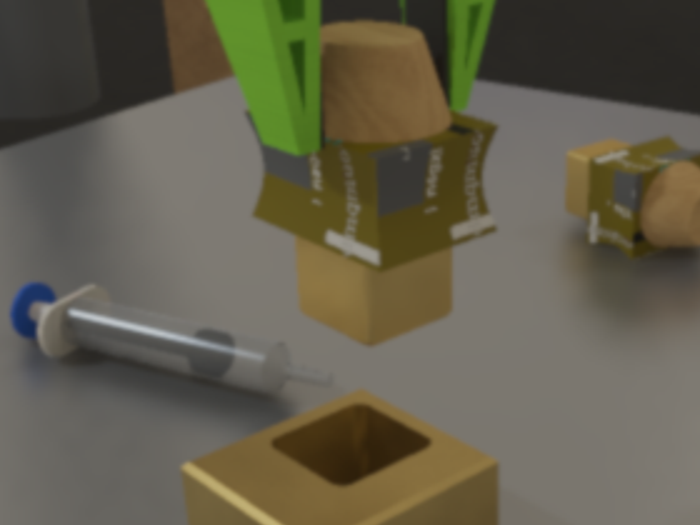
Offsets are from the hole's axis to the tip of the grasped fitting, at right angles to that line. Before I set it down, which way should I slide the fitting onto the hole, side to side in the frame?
Left
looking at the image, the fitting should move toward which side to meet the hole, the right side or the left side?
the left side
